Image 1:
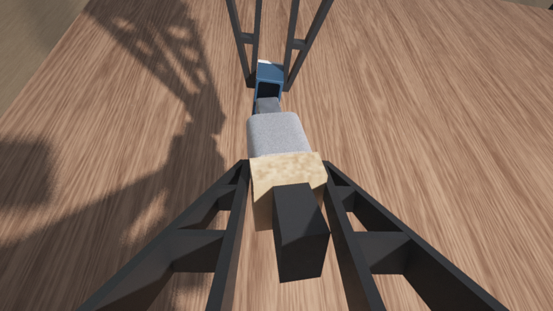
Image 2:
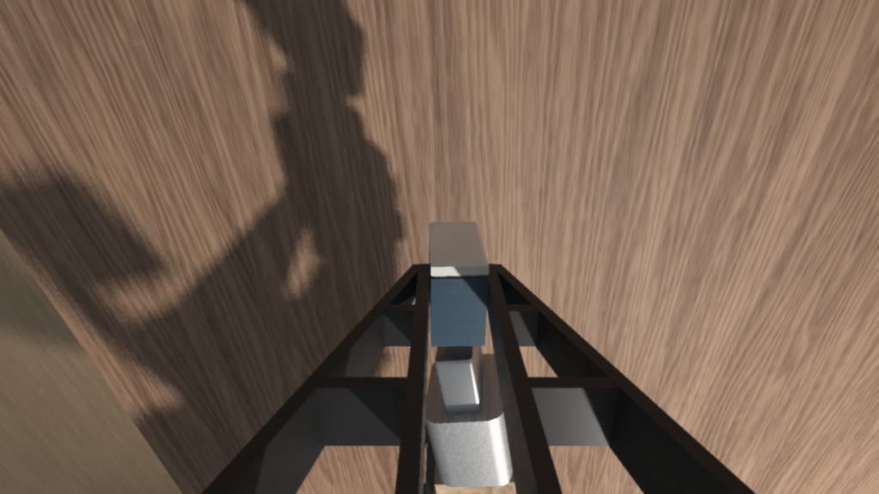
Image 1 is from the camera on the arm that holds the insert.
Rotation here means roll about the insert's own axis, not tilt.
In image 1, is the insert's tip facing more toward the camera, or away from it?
away
